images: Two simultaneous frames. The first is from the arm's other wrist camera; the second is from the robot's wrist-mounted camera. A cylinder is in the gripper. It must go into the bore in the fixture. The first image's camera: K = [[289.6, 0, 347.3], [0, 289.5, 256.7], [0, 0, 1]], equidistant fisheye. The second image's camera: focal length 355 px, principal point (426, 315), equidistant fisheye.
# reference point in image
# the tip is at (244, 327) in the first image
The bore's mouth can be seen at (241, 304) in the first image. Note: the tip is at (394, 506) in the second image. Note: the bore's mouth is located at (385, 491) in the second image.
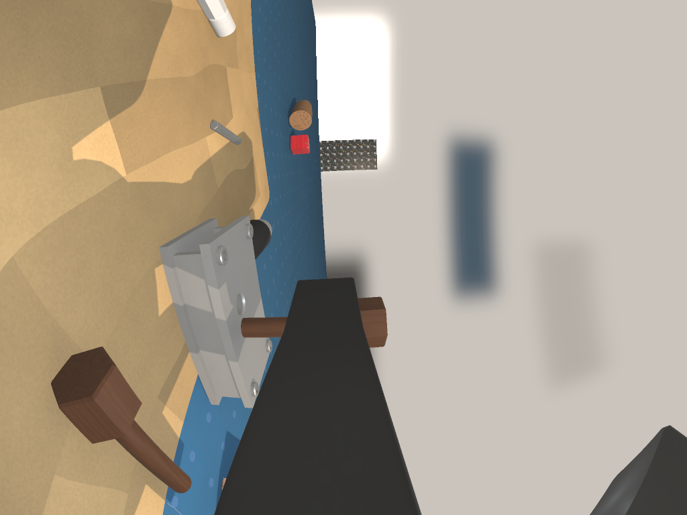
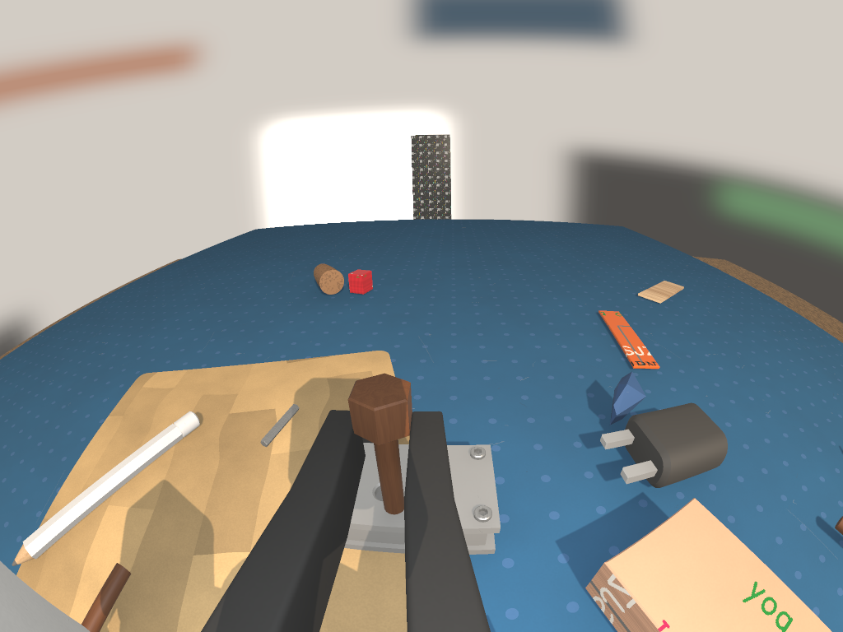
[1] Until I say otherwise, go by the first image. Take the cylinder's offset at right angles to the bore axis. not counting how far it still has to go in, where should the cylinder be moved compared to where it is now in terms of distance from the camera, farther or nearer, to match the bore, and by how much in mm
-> farther, 5 mm
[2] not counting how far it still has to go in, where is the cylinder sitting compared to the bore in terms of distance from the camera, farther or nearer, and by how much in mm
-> nearer, 5 mm
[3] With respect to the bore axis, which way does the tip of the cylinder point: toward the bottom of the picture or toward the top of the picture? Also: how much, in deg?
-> down, 1°
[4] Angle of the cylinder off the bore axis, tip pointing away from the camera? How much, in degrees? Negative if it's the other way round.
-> -1
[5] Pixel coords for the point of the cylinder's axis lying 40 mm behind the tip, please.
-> (360, 323)
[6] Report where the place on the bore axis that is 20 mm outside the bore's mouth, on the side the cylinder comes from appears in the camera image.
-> (294, 303)
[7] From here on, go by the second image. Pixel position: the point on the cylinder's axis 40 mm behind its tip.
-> (382, 413)
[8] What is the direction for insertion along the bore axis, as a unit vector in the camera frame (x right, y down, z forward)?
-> [0.02, 0.92, 0.39]
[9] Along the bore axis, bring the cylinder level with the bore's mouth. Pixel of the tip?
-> (395, 511)
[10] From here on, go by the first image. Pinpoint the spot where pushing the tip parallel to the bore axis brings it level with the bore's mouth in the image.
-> (236, 327)
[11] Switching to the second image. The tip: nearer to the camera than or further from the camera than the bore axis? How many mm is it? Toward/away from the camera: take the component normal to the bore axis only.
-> nearer, 10 mm
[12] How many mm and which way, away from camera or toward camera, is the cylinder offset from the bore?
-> 10 mm toward the camera.
